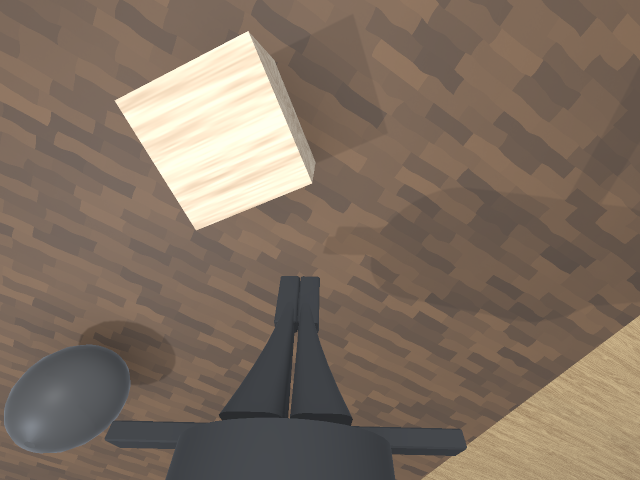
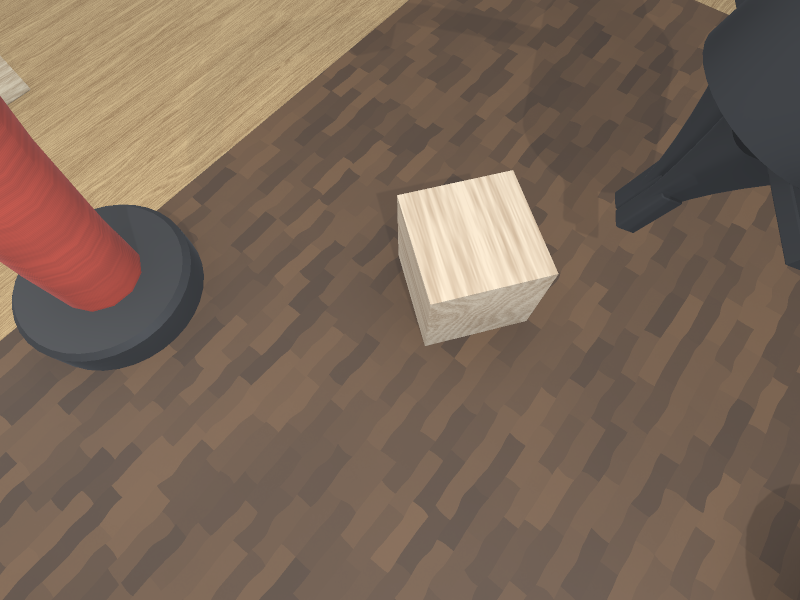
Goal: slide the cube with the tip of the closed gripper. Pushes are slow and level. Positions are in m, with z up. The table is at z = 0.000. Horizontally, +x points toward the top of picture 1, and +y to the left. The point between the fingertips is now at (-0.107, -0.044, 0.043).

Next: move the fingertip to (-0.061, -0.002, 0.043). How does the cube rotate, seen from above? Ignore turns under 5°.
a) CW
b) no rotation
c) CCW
a

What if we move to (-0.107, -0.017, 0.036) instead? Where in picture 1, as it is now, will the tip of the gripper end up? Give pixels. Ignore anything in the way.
(253, 275)

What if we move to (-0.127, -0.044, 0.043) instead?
(301, 312)

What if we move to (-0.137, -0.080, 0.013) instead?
(358, 296)

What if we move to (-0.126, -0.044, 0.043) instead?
(301, 310)

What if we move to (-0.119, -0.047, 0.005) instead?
(309, 267)

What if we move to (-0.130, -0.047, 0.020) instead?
(308, 293)
